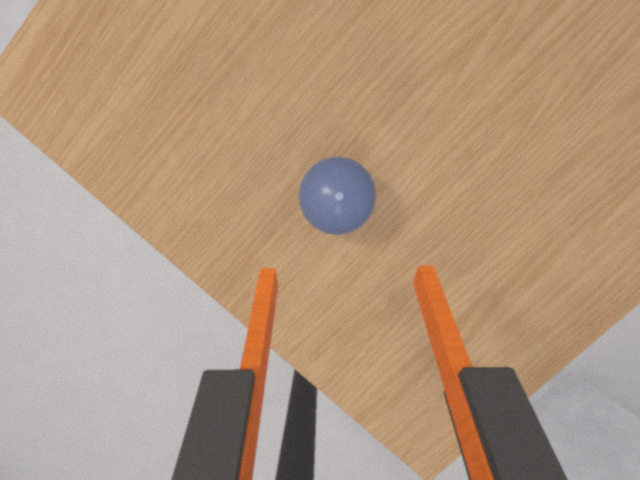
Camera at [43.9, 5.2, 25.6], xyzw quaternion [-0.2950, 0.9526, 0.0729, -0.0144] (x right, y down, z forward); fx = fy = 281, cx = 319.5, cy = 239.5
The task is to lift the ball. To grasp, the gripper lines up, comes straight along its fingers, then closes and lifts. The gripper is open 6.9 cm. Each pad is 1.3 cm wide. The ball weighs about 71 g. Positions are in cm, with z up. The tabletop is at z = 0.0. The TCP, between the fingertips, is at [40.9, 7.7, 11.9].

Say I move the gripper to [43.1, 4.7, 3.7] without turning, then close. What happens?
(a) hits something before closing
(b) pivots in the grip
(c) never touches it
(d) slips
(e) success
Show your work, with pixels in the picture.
Open fingertips: [291, 199] and [380, 197]
Their height above the table: 3.7 cm
Way in: clear.
The fingers overlap it by 2.4 cm from their tips.
Width at the pads: 5.7 cm
Once gripped, the pads press on it about 15° from head-on.
Weight: about 71 g
Center of mass: [337, 196]
The pads can hold that.
Answer: e
